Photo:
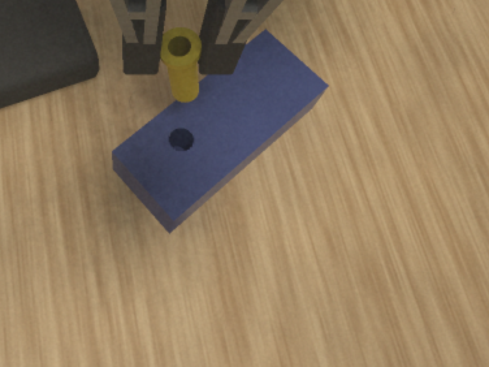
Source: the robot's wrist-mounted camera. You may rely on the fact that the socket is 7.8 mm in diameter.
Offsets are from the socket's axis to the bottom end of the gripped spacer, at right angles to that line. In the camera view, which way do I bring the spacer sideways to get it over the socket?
To the right
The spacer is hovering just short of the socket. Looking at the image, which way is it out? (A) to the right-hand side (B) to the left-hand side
B
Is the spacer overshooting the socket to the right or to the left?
left
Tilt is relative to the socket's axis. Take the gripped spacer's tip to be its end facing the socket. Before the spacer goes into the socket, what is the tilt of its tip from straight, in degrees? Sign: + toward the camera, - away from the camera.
-5°
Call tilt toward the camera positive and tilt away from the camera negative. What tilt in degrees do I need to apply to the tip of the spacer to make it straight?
+5°
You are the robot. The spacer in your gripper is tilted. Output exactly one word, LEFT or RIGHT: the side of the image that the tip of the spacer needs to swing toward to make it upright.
LEFT
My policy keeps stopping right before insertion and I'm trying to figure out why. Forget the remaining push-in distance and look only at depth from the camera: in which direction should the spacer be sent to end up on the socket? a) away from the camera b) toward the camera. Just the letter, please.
b
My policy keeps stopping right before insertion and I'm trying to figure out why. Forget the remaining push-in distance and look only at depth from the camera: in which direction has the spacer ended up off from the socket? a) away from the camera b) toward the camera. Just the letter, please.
a
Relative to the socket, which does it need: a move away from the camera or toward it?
toward
